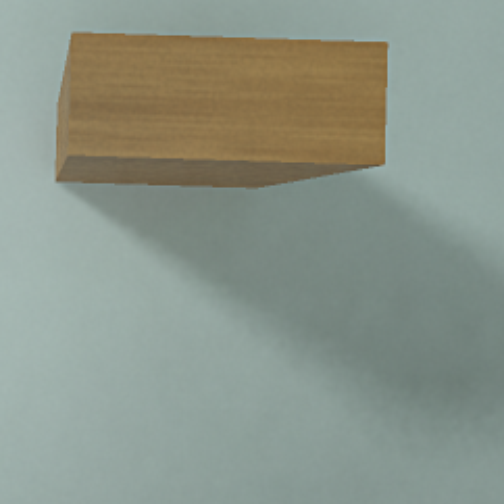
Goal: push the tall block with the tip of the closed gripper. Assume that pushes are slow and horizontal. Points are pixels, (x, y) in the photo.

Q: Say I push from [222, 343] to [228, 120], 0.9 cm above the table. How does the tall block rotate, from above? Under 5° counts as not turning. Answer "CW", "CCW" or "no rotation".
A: CCW
